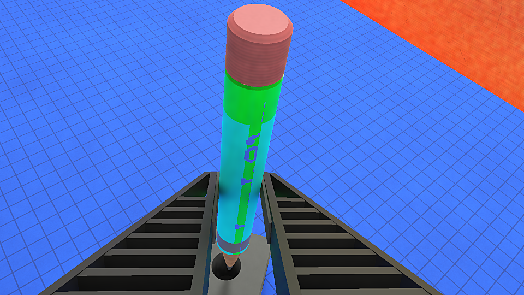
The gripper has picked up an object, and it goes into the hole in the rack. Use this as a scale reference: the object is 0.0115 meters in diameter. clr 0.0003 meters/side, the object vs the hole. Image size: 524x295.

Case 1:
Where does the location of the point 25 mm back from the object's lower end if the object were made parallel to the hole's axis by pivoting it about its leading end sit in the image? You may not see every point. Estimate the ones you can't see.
(230, 241)

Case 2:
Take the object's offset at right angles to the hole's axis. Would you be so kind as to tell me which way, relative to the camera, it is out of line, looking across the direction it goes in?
Toward the camera

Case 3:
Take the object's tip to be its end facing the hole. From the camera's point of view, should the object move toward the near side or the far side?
Toward the far side.

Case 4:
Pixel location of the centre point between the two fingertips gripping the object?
(239, 180)

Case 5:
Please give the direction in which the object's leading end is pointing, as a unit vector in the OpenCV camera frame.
[-0.11, 0.63, 0.76]

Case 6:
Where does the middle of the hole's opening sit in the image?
(226, 265)

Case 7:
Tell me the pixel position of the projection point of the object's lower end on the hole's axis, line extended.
(226, 264)

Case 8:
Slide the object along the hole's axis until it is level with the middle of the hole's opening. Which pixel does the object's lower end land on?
(229, 270)

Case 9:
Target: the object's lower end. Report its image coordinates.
(229, 268)

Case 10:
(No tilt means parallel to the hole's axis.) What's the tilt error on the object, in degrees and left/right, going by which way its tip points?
2° left

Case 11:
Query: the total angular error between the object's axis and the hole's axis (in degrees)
2
